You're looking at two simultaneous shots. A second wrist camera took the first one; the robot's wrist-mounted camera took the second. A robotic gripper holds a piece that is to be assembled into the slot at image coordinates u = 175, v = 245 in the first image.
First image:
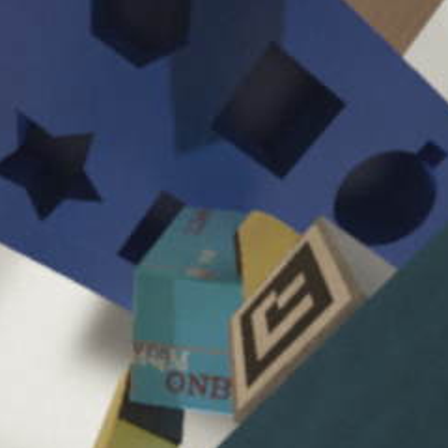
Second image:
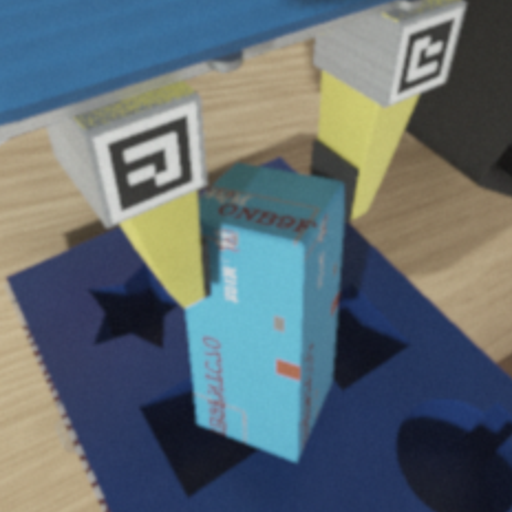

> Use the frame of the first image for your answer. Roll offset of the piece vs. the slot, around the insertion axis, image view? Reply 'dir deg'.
ccw 32
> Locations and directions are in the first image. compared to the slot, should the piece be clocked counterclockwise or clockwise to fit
clockwise
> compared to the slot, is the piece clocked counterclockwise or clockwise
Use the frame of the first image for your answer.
counterclockwise
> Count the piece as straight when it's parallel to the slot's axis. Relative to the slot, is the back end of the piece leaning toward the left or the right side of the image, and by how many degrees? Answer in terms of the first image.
Toward the left side, 7 degrees
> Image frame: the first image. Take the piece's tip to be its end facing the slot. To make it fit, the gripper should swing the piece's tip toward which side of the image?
Left
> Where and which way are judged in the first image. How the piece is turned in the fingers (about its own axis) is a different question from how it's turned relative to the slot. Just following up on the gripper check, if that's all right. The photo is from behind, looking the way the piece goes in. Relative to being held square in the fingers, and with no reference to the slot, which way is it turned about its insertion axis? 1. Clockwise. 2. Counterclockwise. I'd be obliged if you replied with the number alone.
2
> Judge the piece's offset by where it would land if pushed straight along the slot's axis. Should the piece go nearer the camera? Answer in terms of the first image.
No
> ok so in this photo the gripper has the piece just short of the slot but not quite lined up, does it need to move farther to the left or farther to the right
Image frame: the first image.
farther to the left
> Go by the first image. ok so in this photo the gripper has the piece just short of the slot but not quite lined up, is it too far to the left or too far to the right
too far to the right
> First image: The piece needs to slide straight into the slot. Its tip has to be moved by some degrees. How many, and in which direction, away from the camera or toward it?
15 degrees, toward the camera.
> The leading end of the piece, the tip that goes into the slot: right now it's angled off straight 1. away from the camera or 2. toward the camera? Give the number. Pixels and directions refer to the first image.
1
